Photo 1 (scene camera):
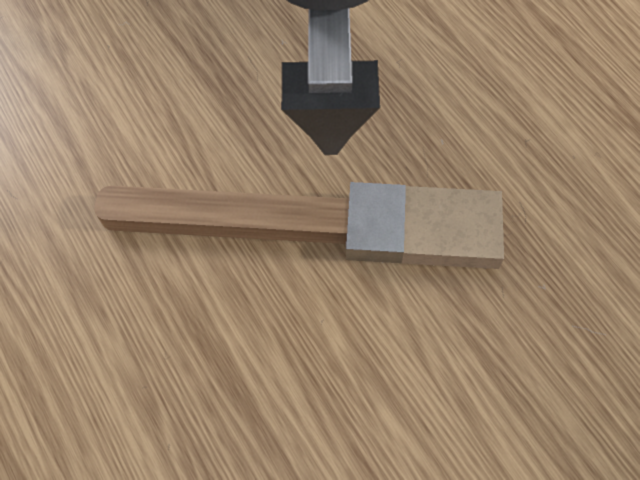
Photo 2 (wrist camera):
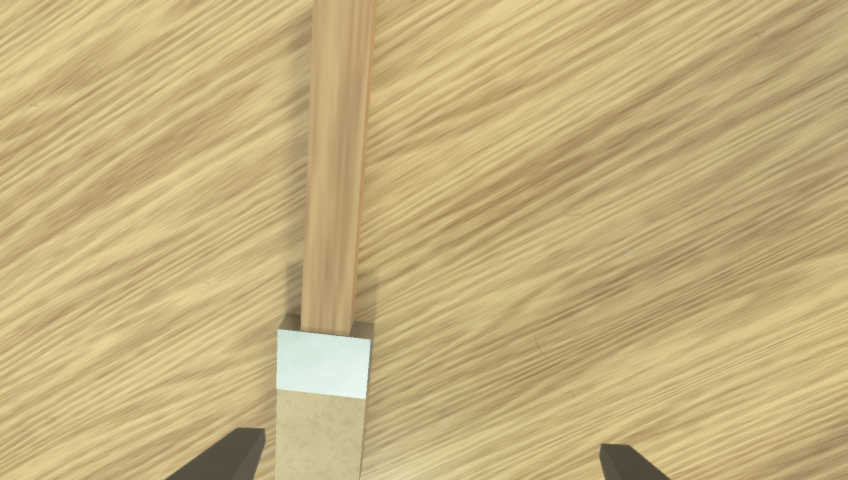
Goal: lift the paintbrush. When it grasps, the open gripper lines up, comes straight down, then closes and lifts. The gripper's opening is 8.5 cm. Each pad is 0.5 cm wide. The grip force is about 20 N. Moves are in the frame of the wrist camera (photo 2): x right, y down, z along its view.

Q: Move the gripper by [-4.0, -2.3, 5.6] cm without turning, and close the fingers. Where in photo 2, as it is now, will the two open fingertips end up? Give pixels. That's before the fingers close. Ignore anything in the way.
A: [197, 314] and [437, 324]

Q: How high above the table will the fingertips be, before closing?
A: 2.0 cm

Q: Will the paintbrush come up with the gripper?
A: No.
